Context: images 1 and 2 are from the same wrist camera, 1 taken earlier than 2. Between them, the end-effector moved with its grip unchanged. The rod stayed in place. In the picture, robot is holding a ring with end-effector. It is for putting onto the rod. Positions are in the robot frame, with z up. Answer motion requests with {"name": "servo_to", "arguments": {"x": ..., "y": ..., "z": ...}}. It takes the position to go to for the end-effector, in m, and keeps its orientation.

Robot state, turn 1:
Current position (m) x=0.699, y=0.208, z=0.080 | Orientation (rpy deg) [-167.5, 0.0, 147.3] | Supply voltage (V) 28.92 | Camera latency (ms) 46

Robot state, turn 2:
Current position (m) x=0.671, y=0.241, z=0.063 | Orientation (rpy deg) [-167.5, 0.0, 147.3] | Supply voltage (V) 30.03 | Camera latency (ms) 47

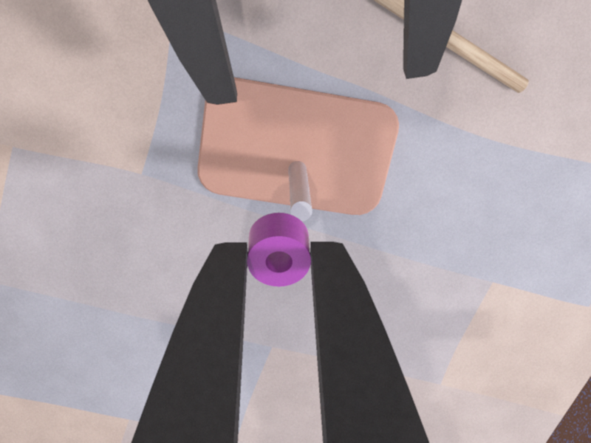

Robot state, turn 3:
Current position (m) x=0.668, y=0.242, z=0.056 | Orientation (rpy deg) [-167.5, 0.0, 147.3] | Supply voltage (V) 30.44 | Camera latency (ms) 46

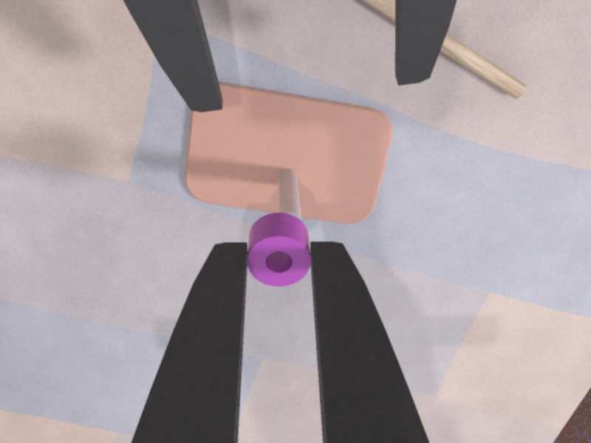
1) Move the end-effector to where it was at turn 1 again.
{"name": "servo_to", "arguments": {"x": 0.699, "y": 0.208, "z": 0.080}}
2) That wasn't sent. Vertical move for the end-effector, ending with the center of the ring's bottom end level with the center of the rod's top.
{"name": "servo_to", "arguments": {"x": 0.668, "y": 0.242, "z": 0.046}}
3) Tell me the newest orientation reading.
[-167.5, 0.0, 147.3]
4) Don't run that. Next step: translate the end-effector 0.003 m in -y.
{"name": "servo_to", "arguments": {"x": 0.668, "y": 0.239, "z": 0.056}}
